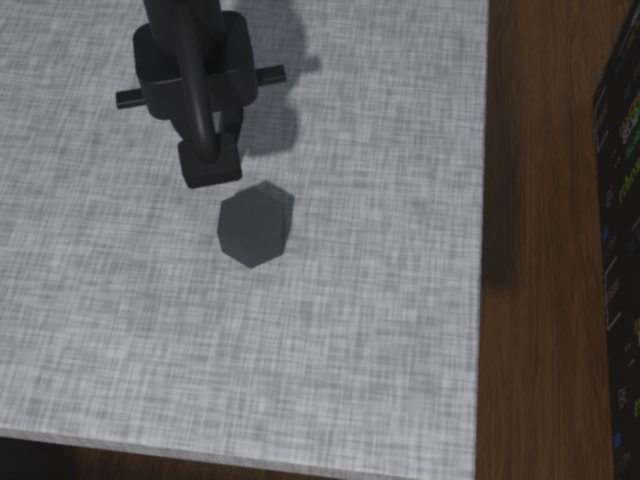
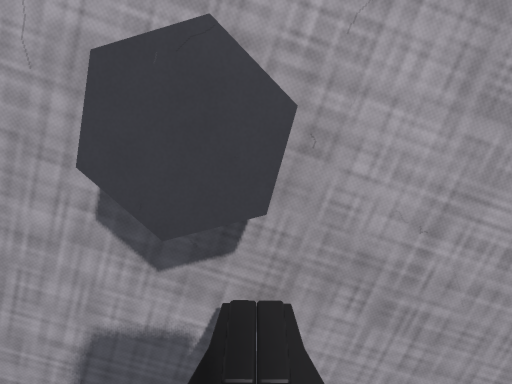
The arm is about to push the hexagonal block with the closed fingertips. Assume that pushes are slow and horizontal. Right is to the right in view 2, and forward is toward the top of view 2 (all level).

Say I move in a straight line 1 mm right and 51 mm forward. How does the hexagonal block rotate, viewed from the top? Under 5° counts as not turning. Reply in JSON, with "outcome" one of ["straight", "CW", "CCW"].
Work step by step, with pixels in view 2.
The push goes from (256, 321) to (261, 170).
In view 2, it goes mostly up.
The center of mass is at (194, 129). Projected to the push's height, it's at (197, 126).
The push's line passes right of the center of mass.
Pushing up, right of the center of mass, turns it counterclockwise.
Answer: {"outcome": "CCW"}
